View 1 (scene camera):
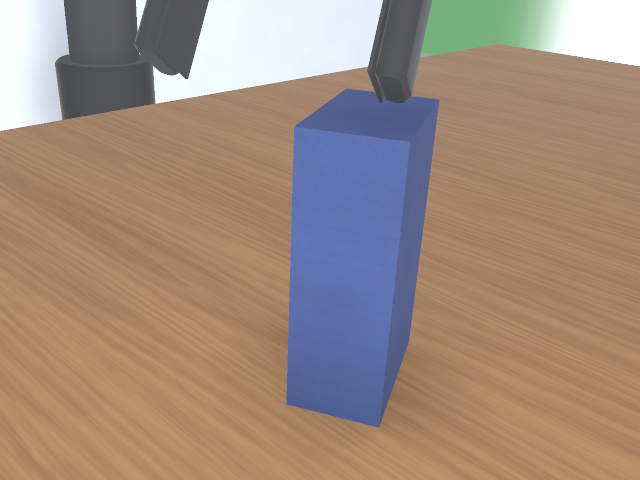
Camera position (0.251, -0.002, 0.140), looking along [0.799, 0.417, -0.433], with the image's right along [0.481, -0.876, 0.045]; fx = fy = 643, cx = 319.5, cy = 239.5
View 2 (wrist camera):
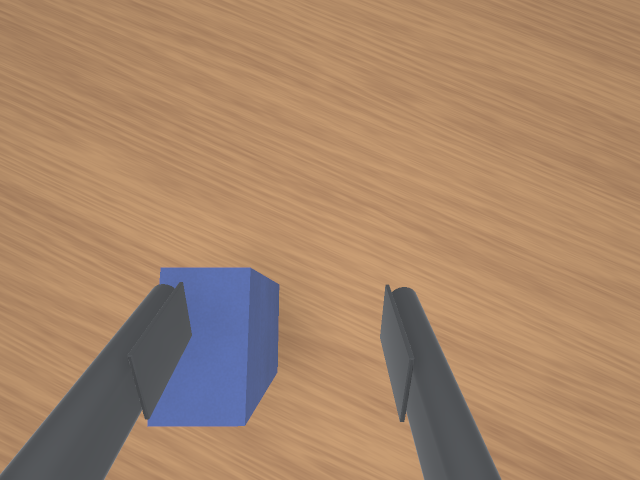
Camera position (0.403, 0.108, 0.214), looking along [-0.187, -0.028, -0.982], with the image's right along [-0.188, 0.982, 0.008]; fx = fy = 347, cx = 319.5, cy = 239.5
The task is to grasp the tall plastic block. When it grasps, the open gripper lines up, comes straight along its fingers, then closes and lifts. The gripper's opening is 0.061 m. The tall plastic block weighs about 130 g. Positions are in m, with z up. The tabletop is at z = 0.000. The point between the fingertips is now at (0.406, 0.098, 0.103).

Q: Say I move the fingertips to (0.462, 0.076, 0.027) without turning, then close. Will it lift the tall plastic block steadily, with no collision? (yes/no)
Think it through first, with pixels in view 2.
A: Open fingertips: (171, 411) and (293, 412)
Their height above the table: 0.027 m
Way in: clear.
Between the pads: nothing. They close 0.007 m to the side of it.
Answer: no

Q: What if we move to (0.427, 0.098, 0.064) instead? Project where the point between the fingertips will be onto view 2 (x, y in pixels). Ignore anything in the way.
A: (283, 359)

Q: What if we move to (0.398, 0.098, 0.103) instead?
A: (290, 284)

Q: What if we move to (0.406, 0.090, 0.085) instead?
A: (268, 305)

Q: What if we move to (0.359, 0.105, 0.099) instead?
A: (333, 178)
